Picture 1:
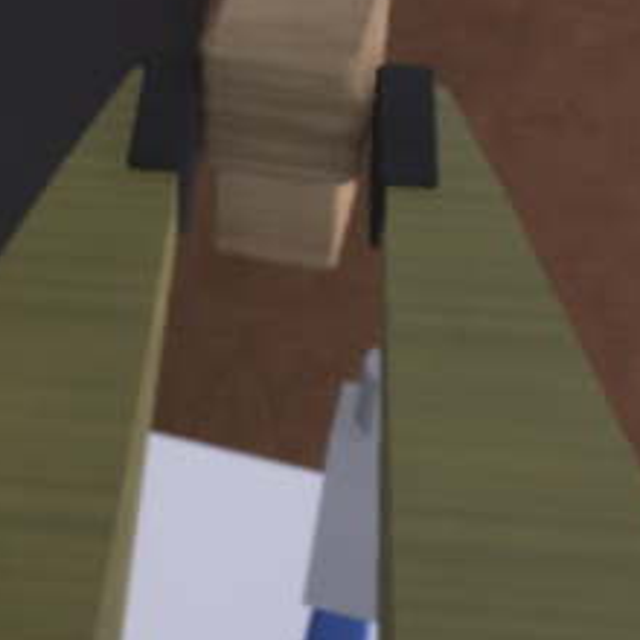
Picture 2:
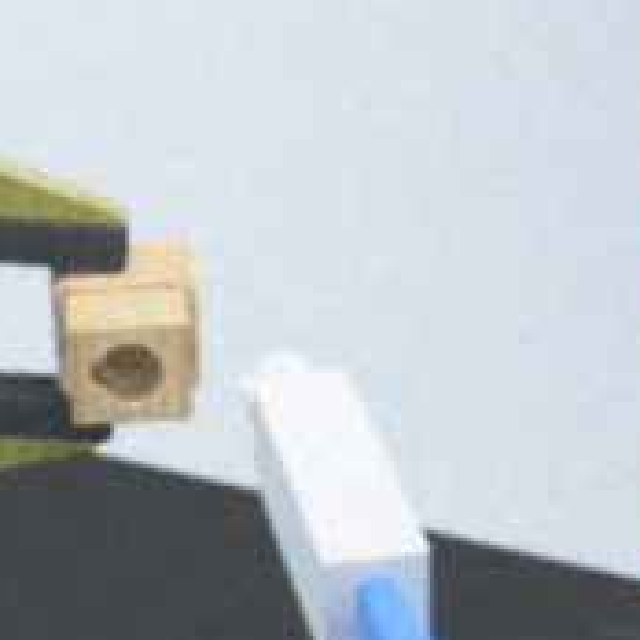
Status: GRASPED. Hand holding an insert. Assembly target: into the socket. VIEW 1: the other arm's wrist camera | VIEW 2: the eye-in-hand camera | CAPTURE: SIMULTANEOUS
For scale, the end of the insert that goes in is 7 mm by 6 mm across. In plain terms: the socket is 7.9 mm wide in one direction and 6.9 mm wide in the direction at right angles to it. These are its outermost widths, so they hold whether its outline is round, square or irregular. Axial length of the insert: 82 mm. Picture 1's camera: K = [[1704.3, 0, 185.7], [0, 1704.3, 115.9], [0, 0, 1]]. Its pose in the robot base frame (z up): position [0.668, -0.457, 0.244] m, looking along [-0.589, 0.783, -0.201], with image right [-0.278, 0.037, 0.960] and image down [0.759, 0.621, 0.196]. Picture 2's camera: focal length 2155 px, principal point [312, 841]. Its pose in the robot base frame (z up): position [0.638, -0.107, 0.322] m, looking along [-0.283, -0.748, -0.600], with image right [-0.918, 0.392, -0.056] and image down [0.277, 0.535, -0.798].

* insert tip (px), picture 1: [391, 365]
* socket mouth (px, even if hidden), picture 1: [285, 218]
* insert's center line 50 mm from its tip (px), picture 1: [341, 617]
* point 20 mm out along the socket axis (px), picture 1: [276, 370]
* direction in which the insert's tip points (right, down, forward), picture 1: [0.05, -0.76, -0.65]
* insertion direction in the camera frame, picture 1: [0.01, -0.82, -0.57]
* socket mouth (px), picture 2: [130, 375]
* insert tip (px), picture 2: [280, 380]
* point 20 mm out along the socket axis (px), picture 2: [138, 450]
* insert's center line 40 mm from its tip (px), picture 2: [369, 592]
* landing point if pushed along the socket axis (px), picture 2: [254, 273]
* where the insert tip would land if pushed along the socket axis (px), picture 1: [415, 152]
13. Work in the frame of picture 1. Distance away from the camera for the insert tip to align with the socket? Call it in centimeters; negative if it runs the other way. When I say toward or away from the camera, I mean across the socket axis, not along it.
-1.29
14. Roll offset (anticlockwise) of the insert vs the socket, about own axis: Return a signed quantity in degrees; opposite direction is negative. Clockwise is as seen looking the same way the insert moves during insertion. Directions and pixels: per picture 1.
+1
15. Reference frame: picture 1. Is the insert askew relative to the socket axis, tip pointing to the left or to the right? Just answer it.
right
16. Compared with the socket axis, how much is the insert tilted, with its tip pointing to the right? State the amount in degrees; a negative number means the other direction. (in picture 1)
+3
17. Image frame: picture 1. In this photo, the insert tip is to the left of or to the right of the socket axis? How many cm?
right, 1.23 cm
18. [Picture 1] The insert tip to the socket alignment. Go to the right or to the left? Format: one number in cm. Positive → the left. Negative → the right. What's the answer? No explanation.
+1.23
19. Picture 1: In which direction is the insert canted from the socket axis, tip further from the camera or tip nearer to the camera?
nearer
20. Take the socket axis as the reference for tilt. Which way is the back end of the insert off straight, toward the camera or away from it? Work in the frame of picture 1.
Away from the camera, by 5°.
